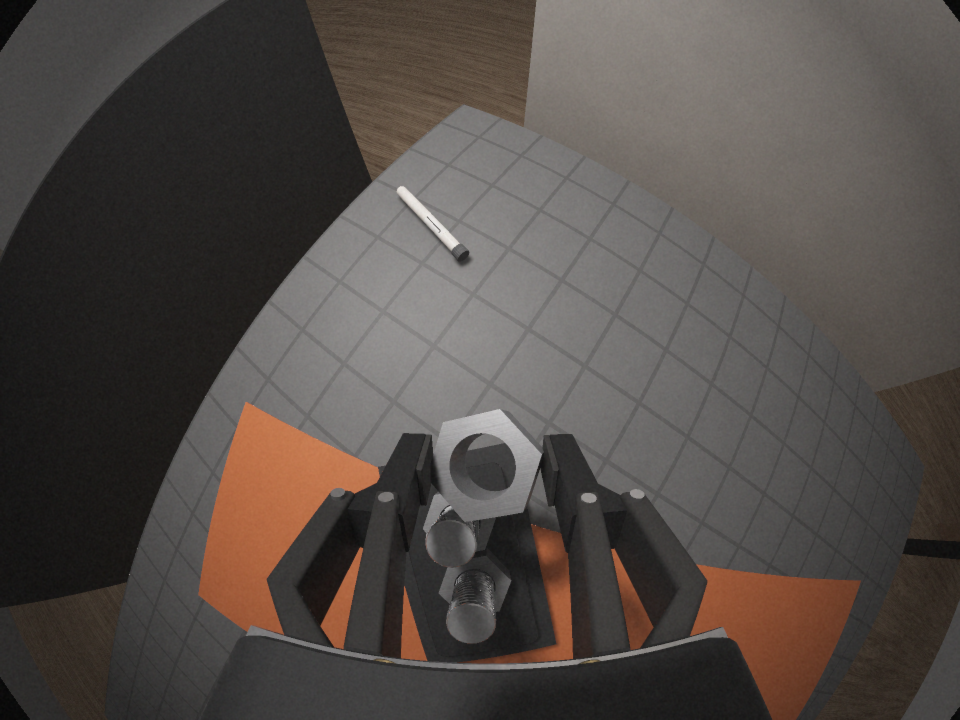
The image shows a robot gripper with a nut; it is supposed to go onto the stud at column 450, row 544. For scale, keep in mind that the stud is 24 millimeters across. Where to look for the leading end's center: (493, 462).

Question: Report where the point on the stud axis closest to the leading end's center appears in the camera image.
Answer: (448, 550)
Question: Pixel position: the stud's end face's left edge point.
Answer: (426, 543)
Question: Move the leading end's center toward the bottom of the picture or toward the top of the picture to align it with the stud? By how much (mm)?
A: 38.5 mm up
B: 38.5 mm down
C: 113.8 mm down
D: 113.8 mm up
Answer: B
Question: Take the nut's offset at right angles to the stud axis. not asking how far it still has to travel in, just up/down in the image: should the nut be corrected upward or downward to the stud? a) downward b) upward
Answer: a
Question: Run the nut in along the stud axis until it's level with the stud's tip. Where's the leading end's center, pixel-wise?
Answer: (493, 461)
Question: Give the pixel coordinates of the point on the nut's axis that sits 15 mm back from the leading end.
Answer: (485, 465)
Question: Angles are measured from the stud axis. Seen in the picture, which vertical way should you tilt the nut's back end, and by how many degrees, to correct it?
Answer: Up, 3°
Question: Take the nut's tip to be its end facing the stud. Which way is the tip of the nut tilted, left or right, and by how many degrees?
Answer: Right, 13 degrees
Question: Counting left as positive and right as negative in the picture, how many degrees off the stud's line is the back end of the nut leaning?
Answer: 13°
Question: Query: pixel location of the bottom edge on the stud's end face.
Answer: (450, 566)
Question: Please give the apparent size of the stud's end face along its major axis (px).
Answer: 49
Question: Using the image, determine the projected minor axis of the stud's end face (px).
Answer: 44
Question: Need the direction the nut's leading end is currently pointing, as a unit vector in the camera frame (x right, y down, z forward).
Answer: [0.22, 0.17, 0.96]
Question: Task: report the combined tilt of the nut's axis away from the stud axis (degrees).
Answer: 13
